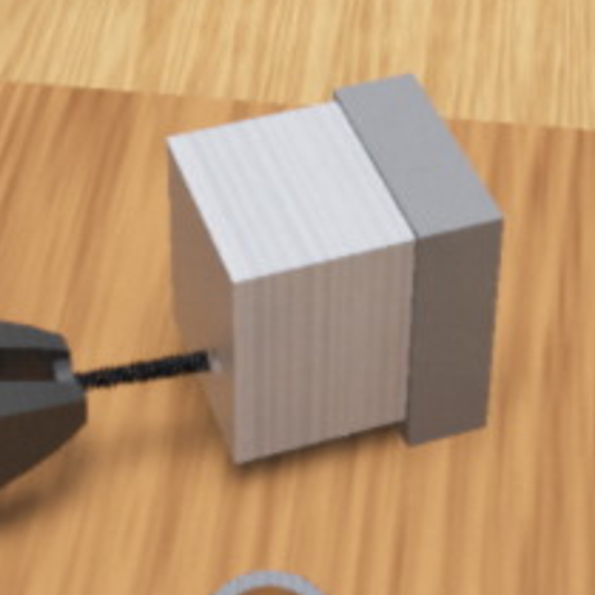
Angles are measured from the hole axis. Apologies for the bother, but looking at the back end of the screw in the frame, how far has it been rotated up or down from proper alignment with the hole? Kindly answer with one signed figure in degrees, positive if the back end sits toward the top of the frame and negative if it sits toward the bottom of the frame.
+4°

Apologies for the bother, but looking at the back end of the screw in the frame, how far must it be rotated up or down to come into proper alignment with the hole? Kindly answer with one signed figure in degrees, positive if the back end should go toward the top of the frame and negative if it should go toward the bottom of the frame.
-4°
